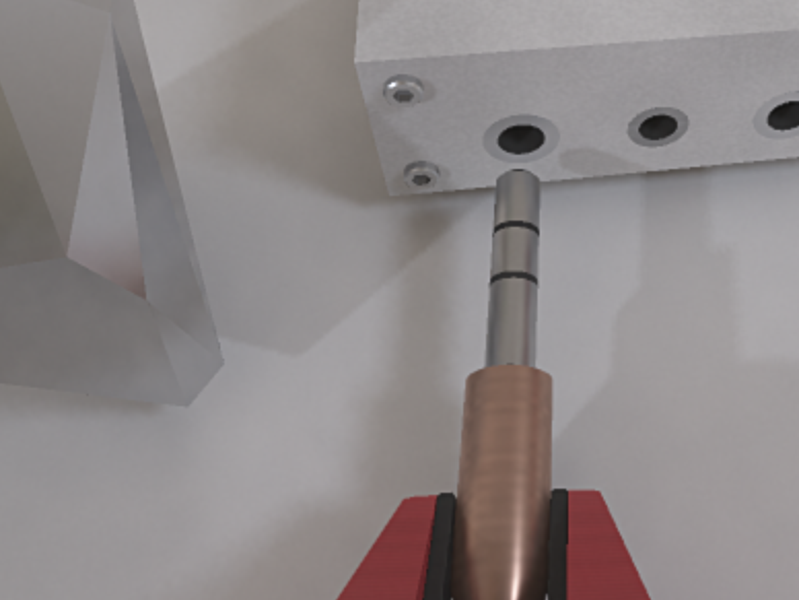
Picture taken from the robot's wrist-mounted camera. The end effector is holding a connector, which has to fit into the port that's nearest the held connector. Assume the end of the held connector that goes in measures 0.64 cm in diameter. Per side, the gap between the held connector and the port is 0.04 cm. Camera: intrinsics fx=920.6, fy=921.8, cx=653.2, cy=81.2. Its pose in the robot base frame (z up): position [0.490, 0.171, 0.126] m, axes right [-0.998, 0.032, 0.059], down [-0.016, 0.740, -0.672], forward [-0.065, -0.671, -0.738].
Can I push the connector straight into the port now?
No. Tilt the connector's rear end 6 degrees to the right and 3 degrees nearer to the camera, pivoting on its tip. Move the connector 0.8 mm to the right. Then guide it straight in.

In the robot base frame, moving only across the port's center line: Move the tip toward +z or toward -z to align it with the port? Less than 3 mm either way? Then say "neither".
neither

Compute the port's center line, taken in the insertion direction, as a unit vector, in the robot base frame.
[0.13, -0.99, 0.00]

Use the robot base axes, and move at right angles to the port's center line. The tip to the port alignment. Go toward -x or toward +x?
-x

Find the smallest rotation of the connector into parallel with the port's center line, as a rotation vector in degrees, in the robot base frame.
[3, 0, 6]

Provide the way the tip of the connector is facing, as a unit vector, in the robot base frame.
[0.03, -1.00, 0.05]

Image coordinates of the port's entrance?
(521,139)

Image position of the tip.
(518,177)

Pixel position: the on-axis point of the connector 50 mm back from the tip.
(501,560)

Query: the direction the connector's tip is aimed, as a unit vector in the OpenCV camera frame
[-0.05, -0.78, 0.63]

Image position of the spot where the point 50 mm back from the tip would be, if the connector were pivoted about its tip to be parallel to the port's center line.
(548,549)
